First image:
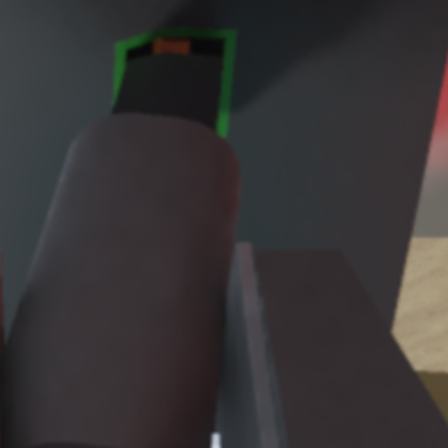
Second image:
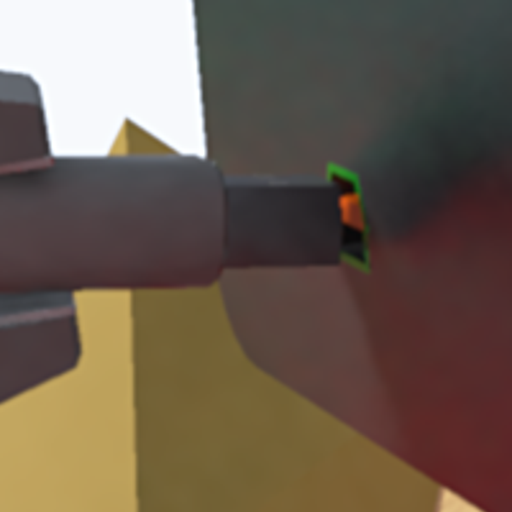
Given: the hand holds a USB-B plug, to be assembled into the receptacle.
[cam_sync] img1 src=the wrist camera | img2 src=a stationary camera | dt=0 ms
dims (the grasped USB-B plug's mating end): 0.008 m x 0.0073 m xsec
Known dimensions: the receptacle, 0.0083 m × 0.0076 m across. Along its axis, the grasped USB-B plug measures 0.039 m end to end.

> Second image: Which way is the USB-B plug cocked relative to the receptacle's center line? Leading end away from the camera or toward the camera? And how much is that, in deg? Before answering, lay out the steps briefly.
If it were straight, the USB-B plug would be seen about 69° from end-on
It's seen about 67° from end-on
Its back end leans 69 - 67 = 2° toward the camera, so its leading end points away from the camera
Answer: 2° away
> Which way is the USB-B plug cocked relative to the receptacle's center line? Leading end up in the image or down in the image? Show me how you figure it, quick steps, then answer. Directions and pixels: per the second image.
Leading end at (327, 218)
30 mm back along its center line: (17, 223)
If it were straight, that would be at (18, 271)
The difference has a component of 47.5 px up in the image
At about 11.24 px/mm, that's 47.5 / 11.24 = 4.2 mm
Its back end leans asin(4.2 / 30) = 8° that way, so its leading end points down in the image
Answer: down
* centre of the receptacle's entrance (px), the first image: (173, 83)
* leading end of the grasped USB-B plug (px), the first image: (173, 96)
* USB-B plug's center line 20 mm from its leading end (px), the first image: (138, 259)
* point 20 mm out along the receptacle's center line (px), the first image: (185, 245)
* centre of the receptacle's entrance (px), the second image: (346, 216)
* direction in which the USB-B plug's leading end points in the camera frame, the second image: [0.94, -0.06, 0.34]
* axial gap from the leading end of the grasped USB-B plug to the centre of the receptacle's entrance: 1.9 mm
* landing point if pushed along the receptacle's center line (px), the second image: (346, 215)
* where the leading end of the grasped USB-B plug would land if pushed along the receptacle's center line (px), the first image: (172, 83)
